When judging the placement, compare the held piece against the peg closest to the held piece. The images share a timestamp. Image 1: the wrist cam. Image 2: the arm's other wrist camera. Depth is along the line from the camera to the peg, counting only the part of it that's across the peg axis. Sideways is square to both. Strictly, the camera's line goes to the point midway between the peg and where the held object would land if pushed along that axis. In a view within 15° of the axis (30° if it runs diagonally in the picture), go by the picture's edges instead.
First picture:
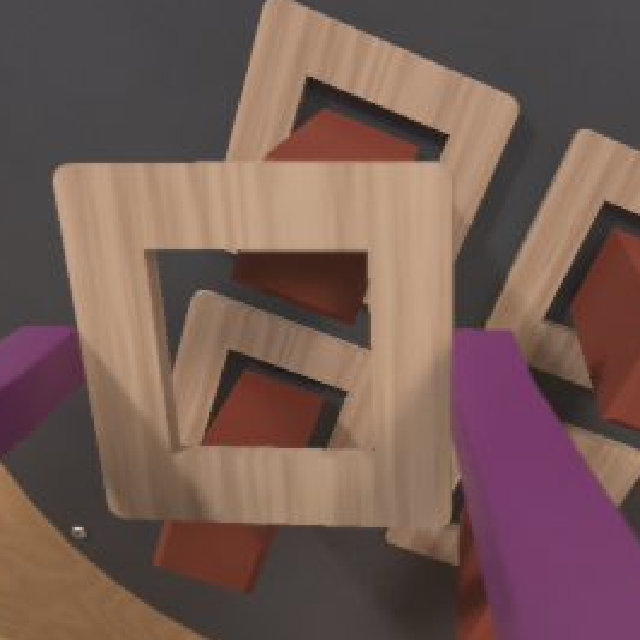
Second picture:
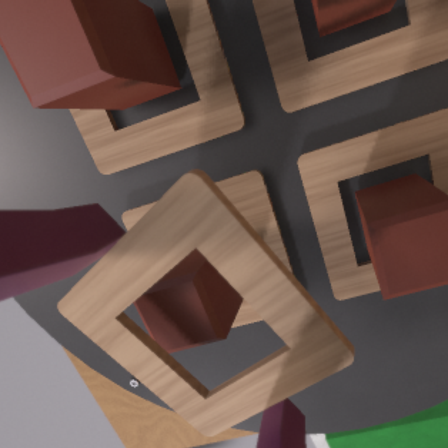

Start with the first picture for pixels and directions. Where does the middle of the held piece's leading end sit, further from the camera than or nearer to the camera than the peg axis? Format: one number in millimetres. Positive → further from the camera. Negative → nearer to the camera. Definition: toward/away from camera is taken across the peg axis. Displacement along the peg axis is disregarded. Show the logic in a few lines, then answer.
The first picture: leading end at (270, 351), peg at (309, 249)
The second picture: leading end at (206, 325), peg at (175, 318)
Let g be the gap along the axis, d the offset away from the first picture's camera, and s the offset to the right in the first picture
s ≈ 3.3 mm
In the first picture it looks 18.3 mm out along the axis: 0.38 g + 0.92 d - 0.03 s = 18.3
In the second picture it looks -3.3 mm out along the axis: 0.52 g - 0.6 d - 0.61 s = -3.3
Solving: g = 14.0 mm, d = 14.2 mm
Final answer: 14.2
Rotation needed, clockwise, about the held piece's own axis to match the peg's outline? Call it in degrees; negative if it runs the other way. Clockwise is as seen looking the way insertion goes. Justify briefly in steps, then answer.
Across its leading end, its midline runs from (255, 162) to (284, 512)
Matched to the peg, that would run from (331, 177) to (219, 499)
So it's rolled about 22° anticlockwise
Final answer: 22
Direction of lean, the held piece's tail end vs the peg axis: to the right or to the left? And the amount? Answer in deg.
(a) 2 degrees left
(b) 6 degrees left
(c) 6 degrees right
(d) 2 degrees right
b
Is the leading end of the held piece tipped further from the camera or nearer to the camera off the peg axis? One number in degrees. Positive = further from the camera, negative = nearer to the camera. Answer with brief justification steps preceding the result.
If it were straight, the held piece would be seen about 31° from end-on
It's seen about 24° from end-on
Its tail end leans 31 - 24 = 7° nearer to the camera, so its leading end points further from the camera
Final answer: 7
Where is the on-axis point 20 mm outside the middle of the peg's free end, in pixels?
(282, 290)
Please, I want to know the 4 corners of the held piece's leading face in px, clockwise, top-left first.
(64, 162), (453, 161), (452, 518), (121, 507)
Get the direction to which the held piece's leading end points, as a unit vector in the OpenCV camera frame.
[0.07, -0.32, 0.94]
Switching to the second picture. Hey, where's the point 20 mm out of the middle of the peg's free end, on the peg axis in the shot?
(154, 348)
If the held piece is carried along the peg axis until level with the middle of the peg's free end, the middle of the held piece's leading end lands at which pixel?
(217, 306)
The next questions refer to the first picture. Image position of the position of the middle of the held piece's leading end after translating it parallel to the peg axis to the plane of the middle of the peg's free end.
(289, 318)
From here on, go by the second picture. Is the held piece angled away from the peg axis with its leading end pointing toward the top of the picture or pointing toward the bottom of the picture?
Up
